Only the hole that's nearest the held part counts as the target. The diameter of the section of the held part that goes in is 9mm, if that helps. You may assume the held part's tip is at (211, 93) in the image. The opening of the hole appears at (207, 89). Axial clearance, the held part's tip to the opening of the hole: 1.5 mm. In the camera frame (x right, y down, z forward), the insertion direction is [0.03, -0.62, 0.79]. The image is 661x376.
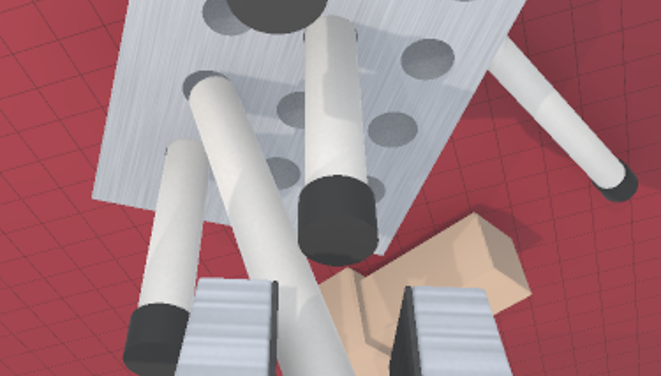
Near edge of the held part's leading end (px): (213, 76)
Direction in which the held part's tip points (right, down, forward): [-0.31, -0.60, 0.74]
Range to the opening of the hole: 15.3 cm
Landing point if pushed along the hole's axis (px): (212, 87)

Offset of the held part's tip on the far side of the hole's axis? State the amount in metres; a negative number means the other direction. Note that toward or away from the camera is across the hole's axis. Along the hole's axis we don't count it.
-0.001

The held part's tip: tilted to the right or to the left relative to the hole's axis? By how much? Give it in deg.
19° left

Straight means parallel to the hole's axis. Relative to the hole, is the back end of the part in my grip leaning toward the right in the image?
Yes

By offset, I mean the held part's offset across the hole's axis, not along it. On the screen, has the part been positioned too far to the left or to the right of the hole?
It has been positioned too far to the right.

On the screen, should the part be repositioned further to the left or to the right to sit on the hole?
It should be repositioned further to the left.
